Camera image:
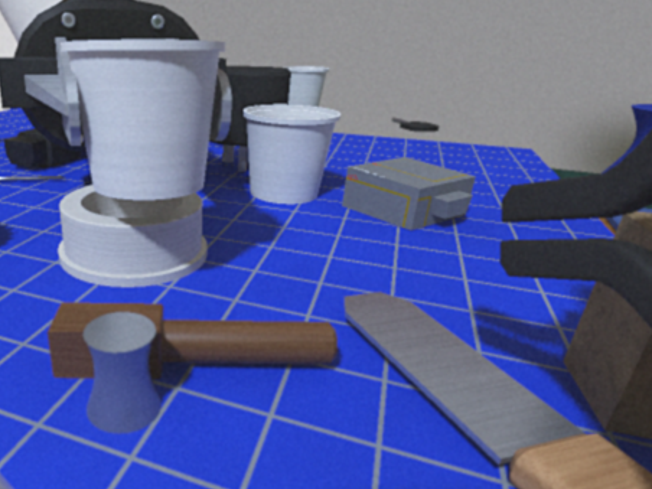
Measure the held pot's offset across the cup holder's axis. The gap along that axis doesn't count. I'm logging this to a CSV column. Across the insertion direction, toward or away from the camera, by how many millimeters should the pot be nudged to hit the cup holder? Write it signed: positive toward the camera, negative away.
-21
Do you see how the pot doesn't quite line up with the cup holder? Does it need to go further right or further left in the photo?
It needs to go further left.
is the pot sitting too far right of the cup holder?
yes
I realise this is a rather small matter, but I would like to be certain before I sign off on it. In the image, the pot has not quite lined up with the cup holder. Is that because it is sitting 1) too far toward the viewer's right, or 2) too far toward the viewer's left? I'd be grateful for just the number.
1
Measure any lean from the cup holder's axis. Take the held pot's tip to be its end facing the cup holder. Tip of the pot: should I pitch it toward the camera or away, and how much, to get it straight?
Away, 3.5°
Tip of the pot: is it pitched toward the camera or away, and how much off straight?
Toward, 3.5°
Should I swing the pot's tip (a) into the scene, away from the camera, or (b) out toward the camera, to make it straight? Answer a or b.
a
